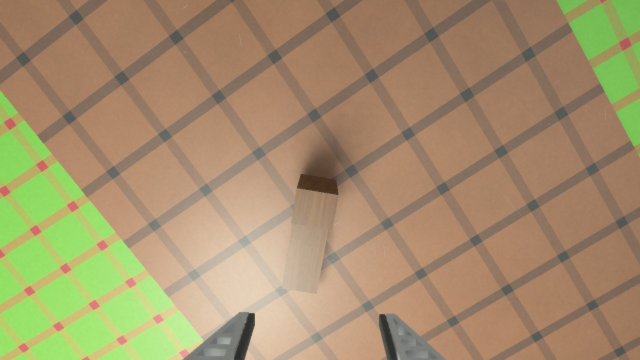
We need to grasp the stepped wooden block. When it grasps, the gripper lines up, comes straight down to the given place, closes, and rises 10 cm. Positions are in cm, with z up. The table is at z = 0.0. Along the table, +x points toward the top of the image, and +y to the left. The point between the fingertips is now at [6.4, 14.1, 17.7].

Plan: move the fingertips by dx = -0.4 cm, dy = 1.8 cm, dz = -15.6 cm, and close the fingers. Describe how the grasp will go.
A finger hits the stepped wooden block on the way in.
